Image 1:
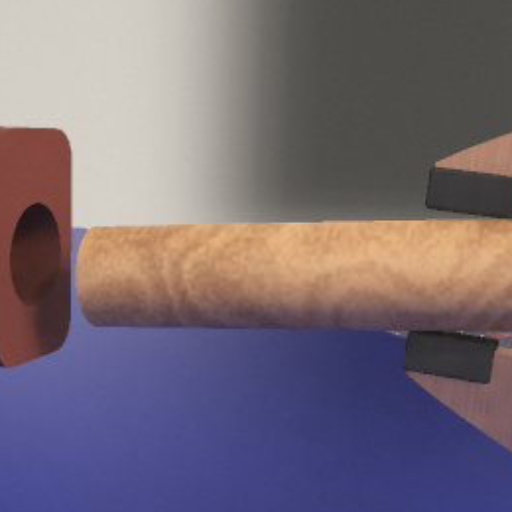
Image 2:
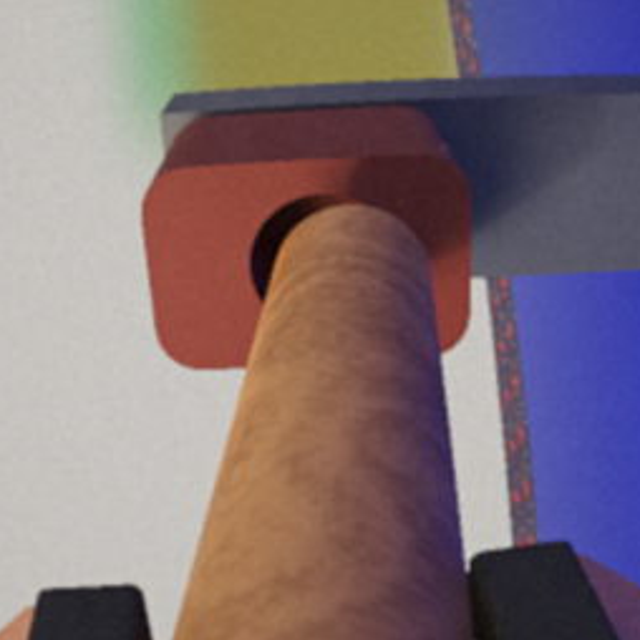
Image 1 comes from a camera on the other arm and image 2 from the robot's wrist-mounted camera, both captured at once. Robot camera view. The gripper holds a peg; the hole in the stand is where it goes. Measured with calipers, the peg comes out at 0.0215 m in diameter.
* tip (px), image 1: (98, 276)
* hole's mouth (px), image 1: (36, 255)
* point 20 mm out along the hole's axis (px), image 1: (121, 262)
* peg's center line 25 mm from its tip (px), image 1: (208, 276)
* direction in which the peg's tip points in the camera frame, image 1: [-0.95, -0.01, 0.33]
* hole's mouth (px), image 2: (323, 264)
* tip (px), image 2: (352, 279)
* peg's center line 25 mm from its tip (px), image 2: (347, 360)
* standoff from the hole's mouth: 13 mm
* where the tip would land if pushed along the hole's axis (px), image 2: (348, 246)
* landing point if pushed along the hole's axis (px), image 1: (42, 272)
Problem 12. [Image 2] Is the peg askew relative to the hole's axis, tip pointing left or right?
right
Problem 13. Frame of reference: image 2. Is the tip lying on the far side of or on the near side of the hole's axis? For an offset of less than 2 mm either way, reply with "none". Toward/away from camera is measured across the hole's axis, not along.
near side
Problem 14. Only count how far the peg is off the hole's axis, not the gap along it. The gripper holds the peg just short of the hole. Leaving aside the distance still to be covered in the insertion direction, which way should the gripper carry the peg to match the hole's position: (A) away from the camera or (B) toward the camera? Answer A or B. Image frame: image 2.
A
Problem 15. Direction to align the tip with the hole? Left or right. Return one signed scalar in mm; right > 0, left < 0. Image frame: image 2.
-4
